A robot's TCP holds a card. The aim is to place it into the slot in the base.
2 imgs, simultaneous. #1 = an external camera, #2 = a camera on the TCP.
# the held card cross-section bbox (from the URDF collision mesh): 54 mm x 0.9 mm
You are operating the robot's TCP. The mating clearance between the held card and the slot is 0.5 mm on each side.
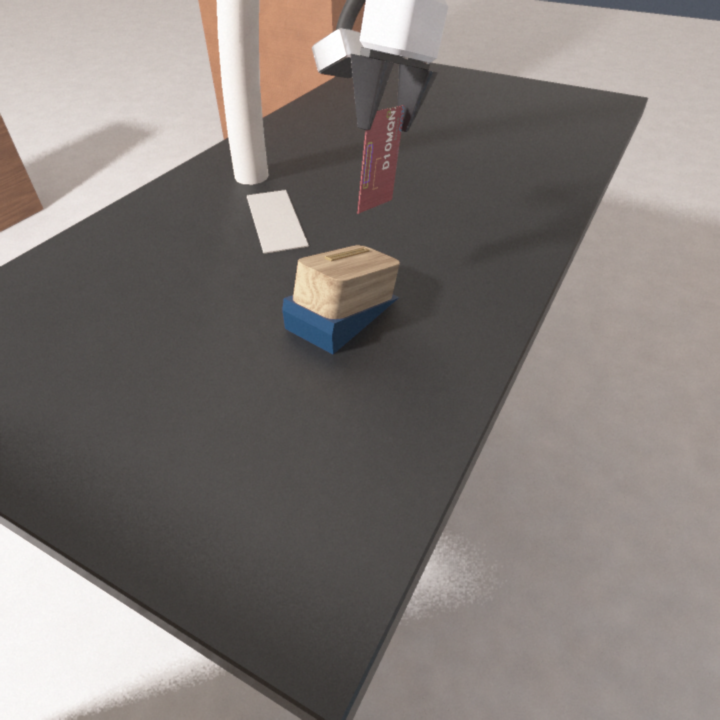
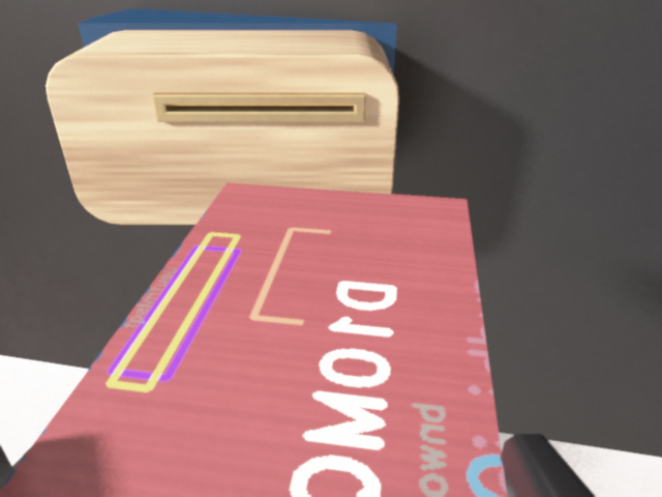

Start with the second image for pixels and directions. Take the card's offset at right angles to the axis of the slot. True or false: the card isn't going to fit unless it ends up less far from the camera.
True
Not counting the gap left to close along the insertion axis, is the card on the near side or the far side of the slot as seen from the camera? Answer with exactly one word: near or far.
far
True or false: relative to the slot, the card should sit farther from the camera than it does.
False
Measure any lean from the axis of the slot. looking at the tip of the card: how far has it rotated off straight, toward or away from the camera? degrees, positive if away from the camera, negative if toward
-1.9°
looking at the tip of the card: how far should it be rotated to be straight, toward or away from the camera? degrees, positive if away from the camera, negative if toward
+1.9°
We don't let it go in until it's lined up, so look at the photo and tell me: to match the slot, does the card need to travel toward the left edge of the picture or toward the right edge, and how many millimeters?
Toward the left edge, 24 mm
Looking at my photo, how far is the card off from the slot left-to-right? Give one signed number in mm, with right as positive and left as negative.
+24 mm
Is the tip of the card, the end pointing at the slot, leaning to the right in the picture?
Yes
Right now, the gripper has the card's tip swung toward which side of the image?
Right
